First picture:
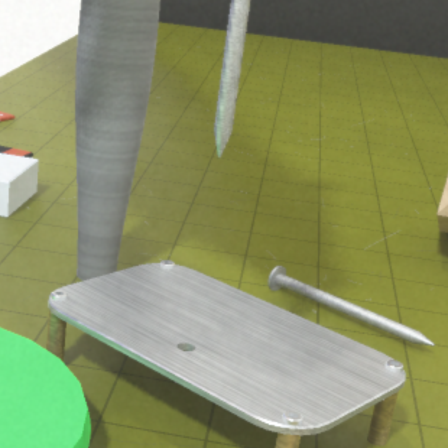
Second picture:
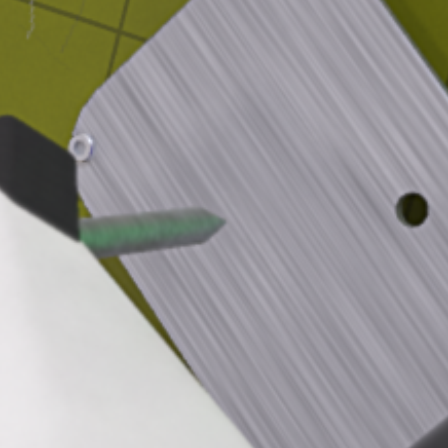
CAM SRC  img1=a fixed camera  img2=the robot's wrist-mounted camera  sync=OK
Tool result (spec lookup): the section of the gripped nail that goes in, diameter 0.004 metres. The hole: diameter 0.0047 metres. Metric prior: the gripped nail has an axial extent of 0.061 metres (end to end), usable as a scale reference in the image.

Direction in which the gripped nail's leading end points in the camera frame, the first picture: [-0.10, 0.91, 0.40]
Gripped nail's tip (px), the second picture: x=224, y=222
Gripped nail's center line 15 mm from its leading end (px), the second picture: x=153, y=230
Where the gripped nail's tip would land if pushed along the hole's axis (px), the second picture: x=401, y=200
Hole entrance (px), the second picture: x=412, y=209
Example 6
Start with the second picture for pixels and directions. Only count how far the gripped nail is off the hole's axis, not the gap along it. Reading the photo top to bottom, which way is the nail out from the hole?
Toward the top
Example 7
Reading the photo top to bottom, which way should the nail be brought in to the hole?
Toward the bottom
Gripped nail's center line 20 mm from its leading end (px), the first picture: x=231, y=67
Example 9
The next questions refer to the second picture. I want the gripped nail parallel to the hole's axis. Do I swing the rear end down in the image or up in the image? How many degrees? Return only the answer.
0°
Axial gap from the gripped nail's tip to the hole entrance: 49.0 mm
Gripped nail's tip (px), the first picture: x=219, y=156
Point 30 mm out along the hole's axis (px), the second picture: x=312, y=223
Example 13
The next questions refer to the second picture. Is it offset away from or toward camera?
Away
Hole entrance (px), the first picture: x=186, y=347
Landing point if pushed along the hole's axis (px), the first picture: x=192, y=349
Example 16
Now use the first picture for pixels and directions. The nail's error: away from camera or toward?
Toward the camera.
